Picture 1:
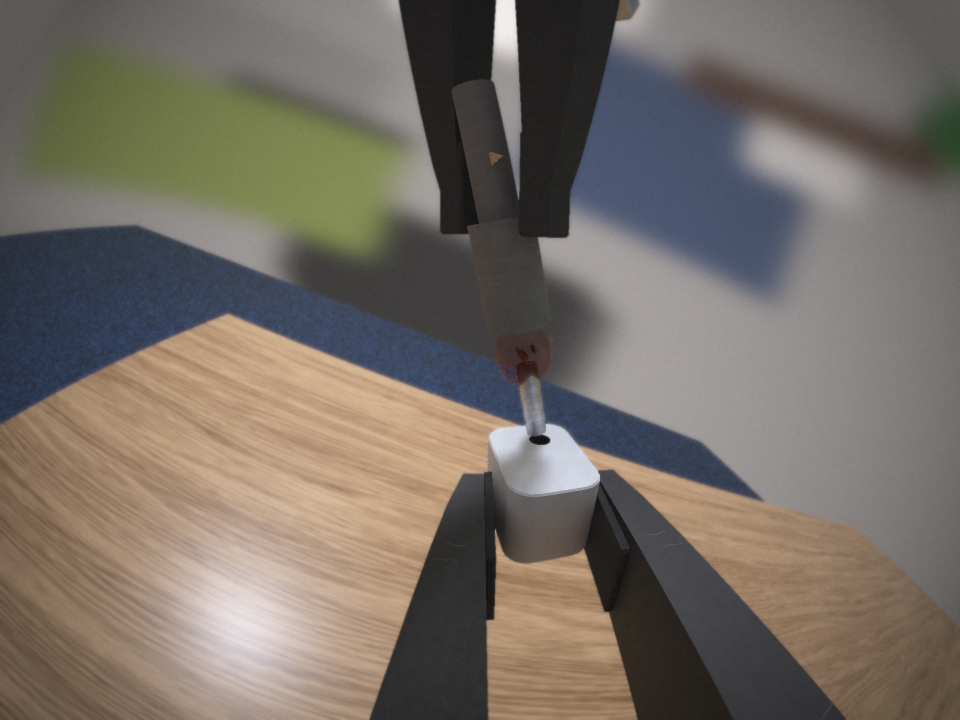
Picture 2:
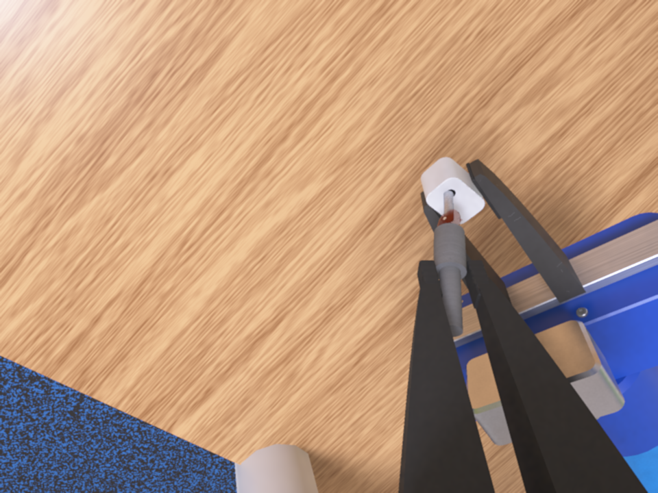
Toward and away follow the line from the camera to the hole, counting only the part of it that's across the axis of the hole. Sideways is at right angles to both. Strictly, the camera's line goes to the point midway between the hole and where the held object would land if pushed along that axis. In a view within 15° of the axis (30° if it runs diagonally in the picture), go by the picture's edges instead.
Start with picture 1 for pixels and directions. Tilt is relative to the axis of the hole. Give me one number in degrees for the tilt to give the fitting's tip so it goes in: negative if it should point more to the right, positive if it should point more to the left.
+11°

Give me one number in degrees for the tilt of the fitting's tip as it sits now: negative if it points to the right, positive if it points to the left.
-11°

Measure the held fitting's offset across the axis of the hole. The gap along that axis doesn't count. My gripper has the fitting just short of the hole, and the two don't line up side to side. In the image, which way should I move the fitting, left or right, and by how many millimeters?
Right, 0.8 mm

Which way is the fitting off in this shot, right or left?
It's off to the left.

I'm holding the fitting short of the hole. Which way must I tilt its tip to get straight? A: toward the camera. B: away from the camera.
A

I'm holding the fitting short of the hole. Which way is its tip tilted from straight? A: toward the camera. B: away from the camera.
B

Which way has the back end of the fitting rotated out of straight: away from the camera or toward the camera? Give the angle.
Toward the camera, 3°

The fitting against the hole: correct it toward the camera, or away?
toward the camera

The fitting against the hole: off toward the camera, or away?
away
